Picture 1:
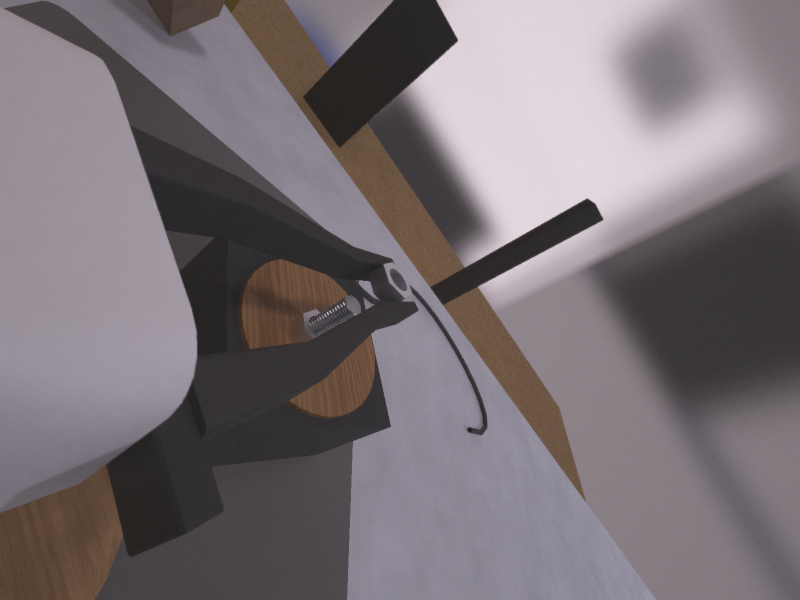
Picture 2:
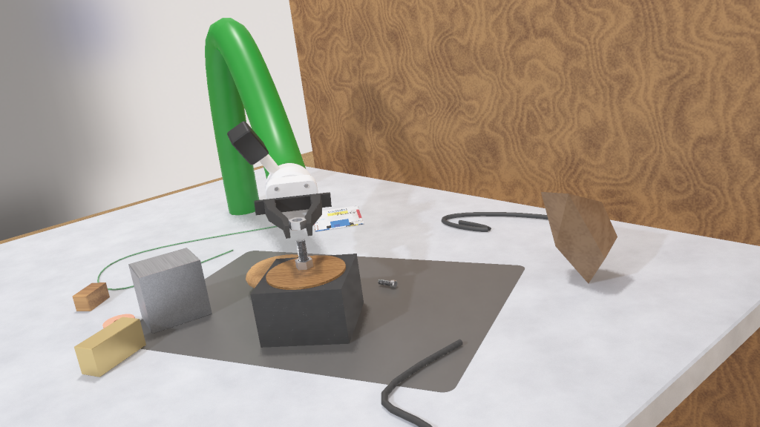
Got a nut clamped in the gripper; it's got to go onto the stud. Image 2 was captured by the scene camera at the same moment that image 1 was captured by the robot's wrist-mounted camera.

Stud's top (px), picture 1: (353, 304)

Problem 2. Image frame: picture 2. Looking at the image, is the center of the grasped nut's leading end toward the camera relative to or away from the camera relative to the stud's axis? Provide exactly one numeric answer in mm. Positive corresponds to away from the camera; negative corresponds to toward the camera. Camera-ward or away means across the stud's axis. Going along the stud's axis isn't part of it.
-3.4

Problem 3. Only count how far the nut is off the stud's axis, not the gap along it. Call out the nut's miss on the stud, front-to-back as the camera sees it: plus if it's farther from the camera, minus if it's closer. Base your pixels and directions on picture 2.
-3.4 mm
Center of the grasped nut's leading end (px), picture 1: (383, 290)
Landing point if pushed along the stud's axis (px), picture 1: (358, 305)
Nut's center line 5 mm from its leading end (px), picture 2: (297, 223)
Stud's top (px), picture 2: (300, 239)
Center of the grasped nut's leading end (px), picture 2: (298, 227)
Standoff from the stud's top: 13.9 mm

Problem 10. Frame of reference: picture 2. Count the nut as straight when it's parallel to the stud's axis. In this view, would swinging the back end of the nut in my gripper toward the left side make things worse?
No
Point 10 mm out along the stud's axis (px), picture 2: (298, 230)
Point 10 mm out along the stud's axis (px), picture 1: (371, 294)
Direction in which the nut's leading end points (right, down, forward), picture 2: [0.07, 0.95, 0.30]
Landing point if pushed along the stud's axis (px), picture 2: (300, 240)
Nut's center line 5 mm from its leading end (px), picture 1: (392, 284)

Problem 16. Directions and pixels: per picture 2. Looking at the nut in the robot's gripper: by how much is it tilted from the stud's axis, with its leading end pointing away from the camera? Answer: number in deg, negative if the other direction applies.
0
